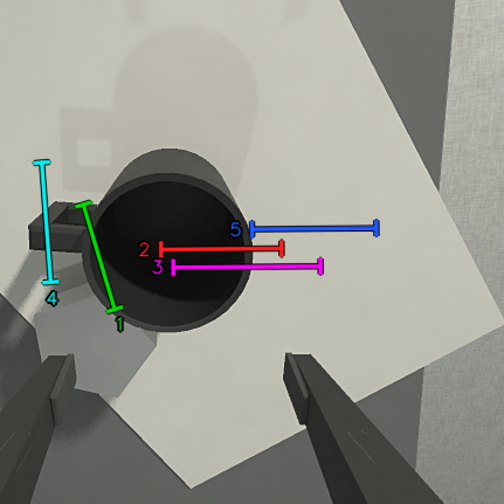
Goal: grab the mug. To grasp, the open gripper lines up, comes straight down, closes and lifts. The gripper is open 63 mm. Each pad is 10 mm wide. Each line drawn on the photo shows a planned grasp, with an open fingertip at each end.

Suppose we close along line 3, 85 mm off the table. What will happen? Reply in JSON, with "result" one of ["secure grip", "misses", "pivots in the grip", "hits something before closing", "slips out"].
{"result": "misses"}
